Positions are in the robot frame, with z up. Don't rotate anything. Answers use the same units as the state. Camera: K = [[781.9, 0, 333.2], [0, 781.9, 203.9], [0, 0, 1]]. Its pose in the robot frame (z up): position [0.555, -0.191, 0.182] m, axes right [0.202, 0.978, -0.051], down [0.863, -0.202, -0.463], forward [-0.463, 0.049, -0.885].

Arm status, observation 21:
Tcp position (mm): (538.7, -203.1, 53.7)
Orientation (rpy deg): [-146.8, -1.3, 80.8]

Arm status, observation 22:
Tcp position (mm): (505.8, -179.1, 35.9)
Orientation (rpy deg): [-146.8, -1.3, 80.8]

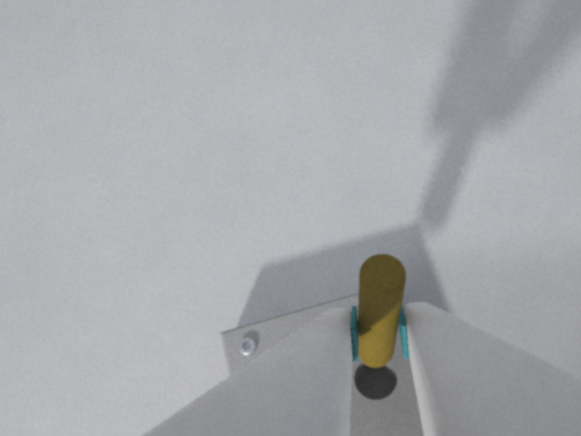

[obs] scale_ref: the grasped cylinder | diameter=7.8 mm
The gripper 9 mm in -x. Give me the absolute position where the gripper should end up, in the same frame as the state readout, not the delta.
(496.8, -179.1, 35.9)
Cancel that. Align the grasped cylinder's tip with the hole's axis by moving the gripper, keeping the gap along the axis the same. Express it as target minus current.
(3.2, -0.7, 0.0)
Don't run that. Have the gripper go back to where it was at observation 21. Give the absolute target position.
(538.7, -203.1, 53.7)
